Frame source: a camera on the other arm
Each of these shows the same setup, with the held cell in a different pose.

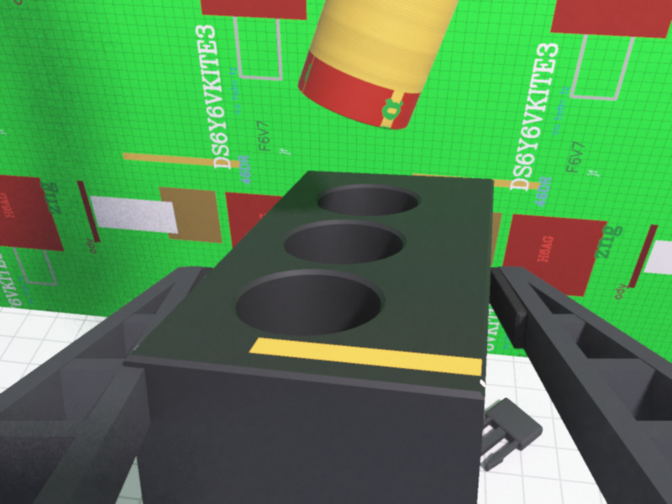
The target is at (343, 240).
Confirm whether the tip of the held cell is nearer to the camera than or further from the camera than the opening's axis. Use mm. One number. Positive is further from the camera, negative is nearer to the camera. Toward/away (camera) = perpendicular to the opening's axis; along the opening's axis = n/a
-0.5

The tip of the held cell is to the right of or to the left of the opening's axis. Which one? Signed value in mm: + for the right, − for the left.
1.9

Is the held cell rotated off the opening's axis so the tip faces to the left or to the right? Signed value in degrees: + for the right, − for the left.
-20

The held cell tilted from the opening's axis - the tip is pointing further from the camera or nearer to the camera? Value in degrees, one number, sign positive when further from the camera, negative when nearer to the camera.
4

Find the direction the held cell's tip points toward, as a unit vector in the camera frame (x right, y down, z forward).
[-0.33, 0.85, 0.41]

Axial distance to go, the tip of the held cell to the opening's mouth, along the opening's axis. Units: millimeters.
25.8 mm

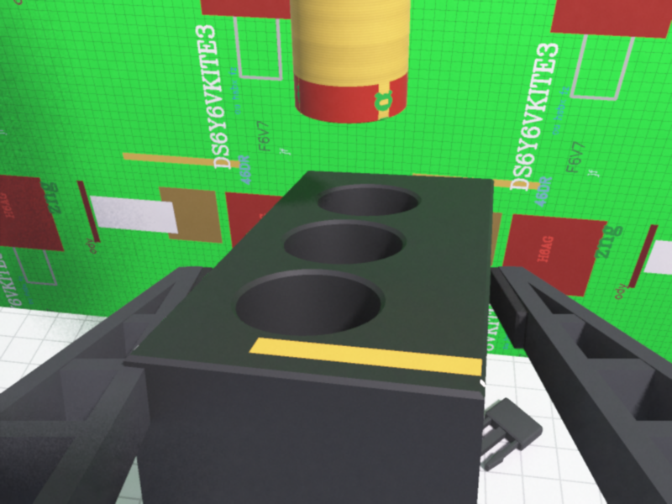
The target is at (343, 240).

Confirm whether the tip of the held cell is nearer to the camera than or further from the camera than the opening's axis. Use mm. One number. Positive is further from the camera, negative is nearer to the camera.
5.9

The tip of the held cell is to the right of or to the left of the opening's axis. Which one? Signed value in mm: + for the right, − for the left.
1.6

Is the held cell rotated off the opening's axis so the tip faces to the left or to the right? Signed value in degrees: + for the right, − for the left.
0

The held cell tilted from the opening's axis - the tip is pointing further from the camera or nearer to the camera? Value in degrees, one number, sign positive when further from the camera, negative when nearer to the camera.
10

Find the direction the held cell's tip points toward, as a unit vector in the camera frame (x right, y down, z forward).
[0.02, 0.86, 0.51]

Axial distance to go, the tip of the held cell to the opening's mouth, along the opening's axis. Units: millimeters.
24.9 mm

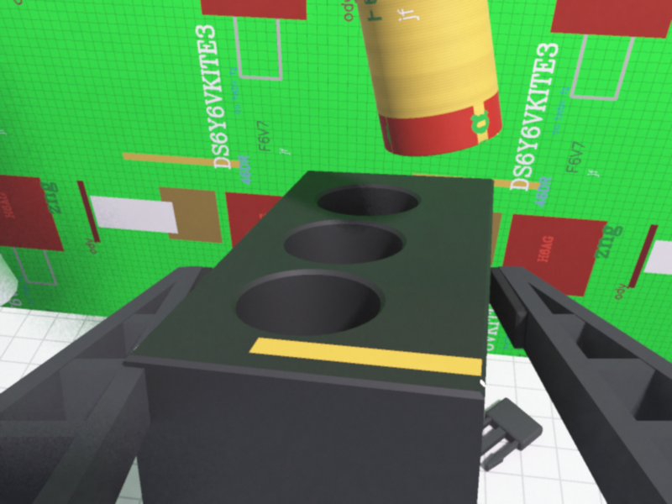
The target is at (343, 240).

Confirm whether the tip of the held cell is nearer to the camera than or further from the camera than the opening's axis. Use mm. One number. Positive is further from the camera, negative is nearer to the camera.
-1.7

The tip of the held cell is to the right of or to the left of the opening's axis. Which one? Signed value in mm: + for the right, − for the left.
18.1

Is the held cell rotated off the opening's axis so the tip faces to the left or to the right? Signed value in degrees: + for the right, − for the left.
11

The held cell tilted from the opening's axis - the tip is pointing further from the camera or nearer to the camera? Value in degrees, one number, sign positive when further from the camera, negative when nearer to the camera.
4

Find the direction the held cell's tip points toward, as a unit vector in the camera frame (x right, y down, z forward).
[0.21, 0.89, 0.40]

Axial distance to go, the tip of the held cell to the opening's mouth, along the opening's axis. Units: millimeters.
20.5 mm

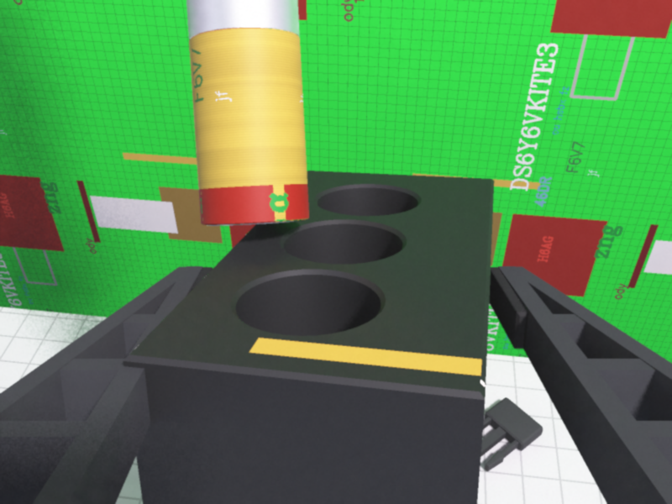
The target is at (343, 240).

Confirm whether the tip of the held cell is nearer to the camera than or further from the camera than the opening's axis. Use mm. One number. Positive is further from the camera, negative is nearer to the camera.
3.3

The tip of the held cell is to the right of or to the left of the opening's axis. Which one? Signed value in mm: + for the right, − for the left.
-16.8

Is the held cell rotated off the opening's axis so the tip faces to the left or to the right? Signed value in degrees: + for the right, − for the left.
1

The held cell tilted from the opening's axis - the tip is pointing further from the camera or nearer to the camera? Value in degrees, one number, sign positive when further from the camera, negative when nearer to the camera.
-17

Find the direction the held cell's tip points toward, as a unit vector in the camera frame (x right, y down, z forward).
[0.05, 1.00, 0.08]

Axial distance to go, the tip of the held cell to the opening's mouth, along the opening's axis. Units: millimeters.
3.0 mm

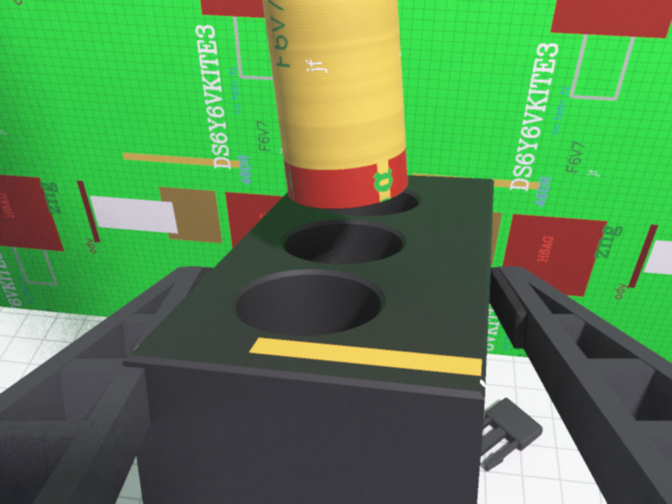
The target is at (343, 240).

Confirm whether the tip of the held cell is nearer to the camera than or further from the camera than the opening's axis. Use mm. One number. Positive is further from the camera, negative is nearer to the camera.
-9.0

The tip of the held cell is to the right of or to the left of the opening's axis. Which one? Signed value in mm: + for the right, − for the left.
0.9

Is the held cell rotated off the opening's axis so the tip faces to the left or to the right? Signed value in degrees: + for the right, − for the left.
5

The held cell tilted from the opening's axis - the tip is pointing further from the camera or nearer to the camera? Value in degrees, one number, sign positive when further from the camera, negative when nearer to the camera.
3

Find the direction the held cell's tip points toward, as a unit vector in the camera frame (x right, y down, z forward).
[0.10, 0.91, 0.41]

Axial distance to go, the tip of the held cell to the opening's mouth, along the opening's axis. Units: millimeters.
13.0 mm

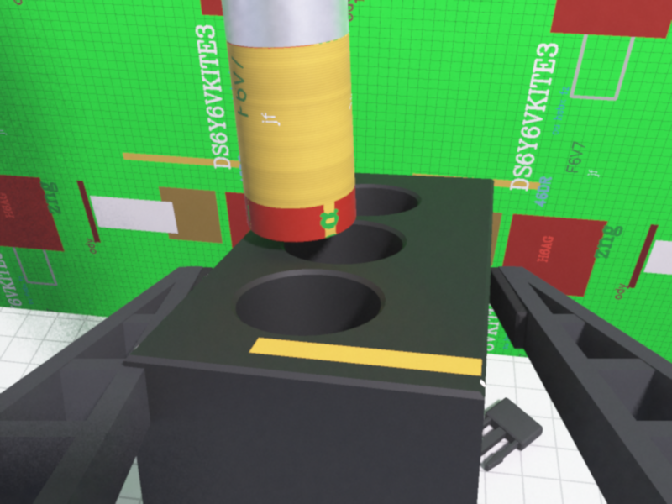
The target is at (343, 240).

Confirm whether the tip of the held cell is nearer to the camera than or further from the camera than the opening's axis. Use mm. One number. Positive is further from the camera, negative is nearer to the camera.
2.1

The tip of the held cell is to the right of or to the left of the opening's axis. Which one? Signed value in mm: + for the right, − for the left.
-7.9

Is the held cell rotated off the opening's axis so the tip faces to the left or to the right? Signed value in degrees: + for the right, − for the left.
2

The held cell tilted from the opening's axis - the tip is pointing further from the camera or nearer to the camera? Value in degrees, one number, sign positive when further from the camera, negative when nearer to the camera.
6

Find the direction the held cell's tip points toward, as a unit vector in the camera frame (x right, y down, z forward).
[0.05, 0.89, 0.46]

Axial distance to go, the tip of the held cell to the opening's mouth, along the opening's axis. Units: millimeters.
3.7 mm

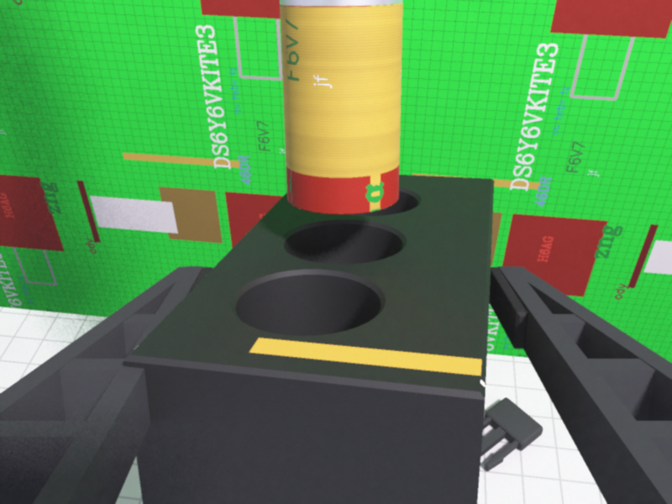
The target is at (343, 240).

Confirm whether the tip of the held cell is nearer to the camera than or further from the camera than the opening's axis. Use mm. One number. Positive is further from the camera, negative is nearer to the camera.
0.0

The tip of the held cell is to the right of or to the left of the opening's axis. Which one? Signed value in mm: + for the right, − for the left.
0.0

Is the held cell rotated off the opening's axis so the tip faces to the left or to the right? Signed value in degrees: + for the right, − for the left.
0

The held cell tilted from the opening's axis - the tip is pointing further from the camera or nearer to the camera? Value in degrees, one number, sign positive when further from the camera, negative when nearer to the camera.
0

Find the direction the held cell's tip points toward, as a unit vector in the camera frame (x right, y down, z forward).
[0.01, 0.93, 0.36]

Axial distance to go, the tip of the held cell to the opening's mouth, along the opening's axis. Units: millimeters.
8.4 mm

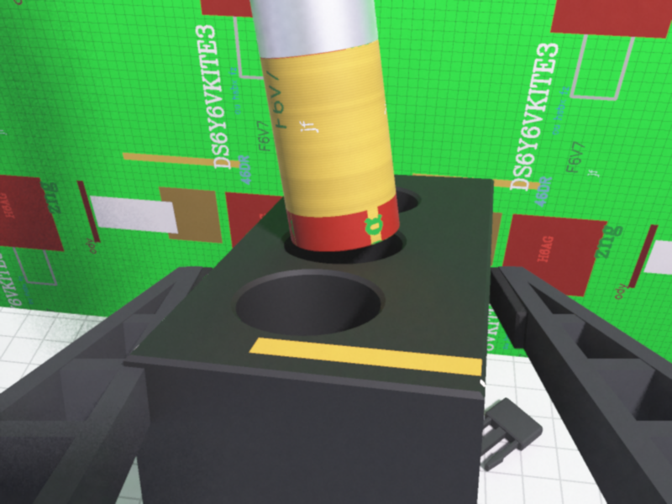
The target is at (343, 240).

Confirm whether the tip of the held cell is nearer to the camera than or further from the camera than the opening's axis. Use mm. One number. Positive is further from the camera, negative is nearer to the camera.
0.6

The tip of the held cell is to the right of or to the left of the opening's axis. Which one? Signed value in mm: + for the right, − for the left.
0.4

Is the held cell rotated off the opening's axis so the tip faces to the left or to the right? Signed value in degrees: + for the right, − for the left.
7

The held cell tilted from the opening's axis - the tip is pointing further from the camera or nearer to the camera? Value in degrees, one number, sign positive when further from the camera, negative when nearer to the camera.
0

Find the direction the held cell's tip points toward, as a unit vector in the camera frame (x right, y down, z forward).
[0.14, 0.93, 0.35]

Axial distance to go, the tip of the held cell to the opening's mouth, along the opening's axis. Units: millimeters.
1.4 mm
